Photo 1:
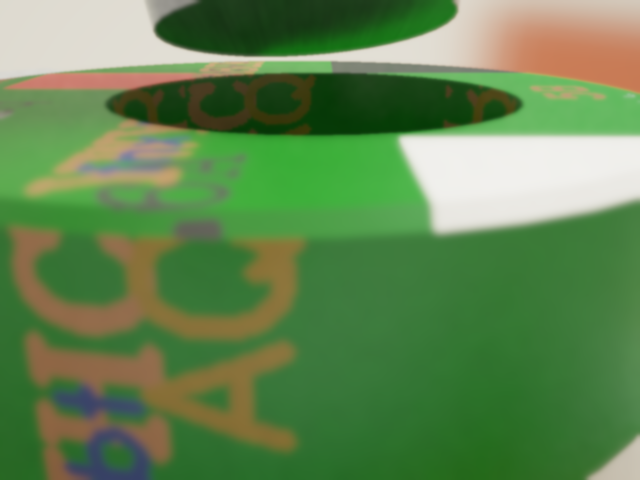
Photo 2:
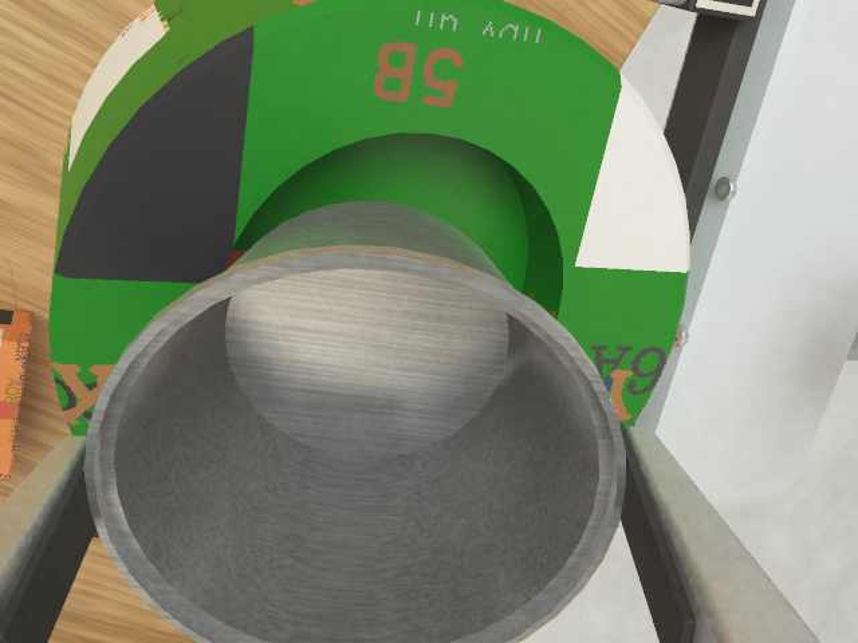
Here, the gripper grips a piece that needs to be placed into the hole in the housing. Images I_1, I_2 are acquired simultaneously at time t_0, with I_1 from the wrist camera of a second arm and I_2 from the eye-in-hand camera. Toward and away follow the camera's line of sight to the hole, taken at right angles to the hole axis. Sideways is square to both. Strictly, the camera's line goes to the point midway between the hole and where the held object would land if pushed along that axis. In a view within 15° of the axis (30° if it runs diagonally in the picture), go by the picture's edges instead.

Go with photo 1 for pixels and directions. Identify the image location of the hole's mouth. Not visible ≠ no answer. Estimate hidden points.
(314,95)
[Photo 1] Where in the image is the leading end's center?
(306,27)
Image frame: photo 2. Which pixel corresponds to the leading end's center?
(368,339)
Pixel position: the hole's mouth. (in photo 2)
(399,308)
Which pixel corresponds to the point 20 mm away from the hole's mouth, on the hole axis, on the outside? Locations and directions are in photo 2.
(443,374)
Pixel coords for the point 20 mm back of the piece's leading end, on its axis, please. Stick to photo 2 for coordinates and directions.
(363,422)
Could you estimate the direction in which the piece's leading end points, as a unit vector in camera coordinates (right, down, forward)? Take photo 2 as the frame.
[-0.03, -0.48, 0.88]
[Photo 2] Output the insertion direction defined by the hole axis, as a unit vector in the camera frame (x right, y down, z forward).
[-0.31, -0.44, 0.84]
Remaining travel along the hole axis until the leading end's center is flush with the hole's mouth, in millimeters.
8.2 mm
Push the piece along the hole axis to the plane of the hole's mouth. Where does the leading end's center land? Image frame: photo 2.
(354,314)
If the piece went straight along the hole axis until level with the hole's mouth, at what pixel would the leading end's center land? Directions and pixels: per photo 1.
(306,88)
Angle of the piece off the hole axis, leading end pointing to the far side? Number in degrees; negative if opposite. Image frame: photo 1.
-16
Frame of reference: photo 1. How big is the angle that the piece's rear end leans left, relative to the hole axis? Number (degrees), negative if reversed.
4
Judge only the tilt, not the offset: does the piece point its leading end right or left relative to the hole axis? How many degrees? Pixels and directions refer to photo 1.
4 degrees right
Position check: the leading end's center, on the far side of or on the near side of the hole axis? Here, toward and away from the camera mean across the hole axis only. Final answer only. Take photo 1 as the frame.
far side
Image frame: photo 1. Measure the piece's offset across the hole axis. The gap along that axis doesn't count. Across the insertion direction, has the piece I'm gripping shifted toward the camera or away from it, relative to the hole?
It has shifted away from the camera.
